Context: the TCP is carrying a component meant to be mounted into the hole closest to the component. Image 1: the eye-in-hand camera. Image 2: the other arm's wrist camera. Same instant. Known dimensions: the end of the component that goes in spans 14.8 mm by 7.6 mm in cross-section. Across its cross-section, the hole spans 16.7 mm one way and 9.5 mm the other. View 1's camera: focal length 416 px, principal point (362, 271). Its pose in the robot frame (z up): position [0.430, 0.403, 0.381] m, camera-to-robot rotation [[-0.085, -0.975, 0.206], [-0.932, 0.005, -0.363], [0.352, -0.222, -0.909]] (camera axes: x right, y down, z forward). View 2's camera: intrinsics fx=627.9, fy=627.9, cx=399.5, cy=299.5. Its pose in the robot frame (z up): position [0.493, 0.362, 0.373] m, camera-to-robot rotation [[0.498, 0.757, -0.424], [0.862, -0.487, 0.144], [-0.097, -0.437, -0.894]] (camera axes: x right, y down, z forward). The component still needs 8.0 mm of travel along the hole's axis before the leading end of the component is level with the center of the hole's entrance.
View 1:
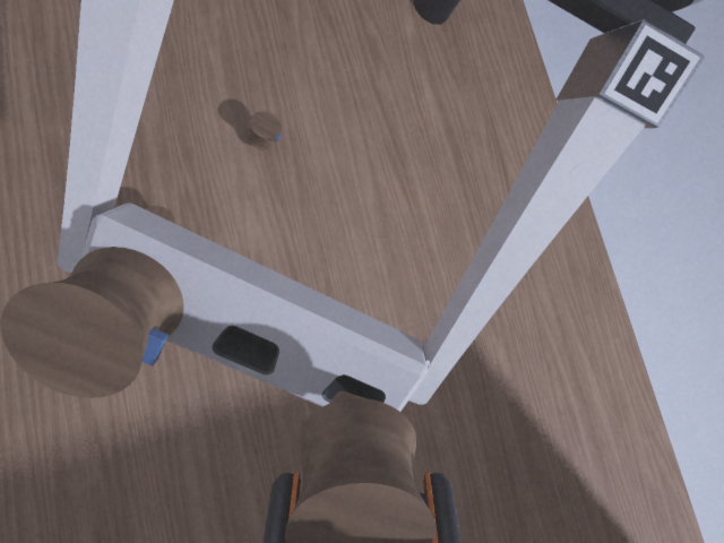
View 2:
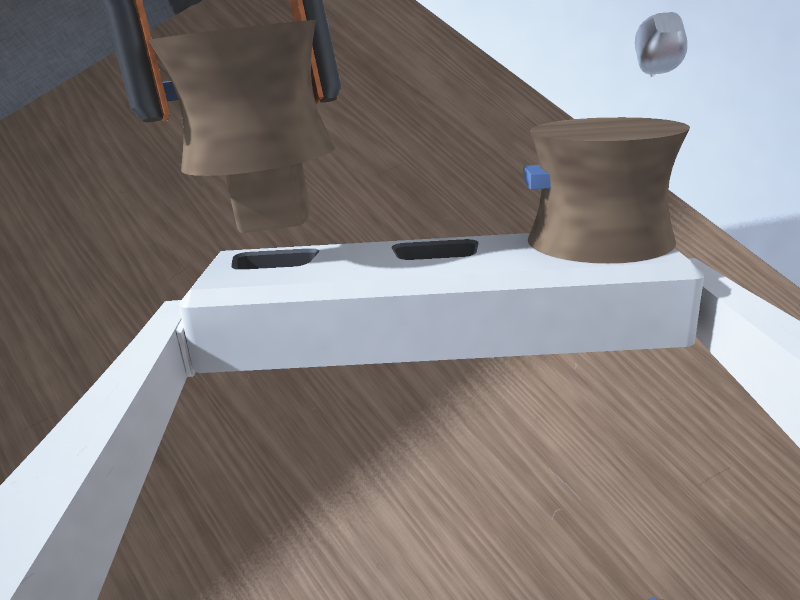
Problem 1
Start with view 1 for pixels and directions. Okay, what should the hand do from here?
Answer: Tilt the component's rear end 3° to the left, pivoting on its tip. Twist it 4° clockwise, as seen from its rear end. Move the component 3.1 mm further from the camera. Then guide it straight in.
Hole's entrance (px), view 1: (355, 396)
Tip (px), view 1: (355, 407)
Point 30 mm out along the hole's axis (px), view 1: (354, 486)
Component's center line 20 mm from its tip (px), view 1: (358, 469)
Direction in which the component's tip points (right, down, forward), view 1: [-0.05, -0.39, 0.92]
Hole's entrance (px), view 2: (273, 258)
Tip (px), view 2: (272, 224)
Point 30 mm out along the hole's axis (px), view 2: (250, 105)
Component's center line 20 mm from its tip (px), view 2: (251, 118)
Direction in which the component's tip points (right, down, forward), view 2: [0.11, 0.91, 0.40]
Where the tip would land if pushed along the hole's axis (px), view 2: (278, 262)
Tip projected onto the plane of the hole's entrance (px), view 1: (355, 387)
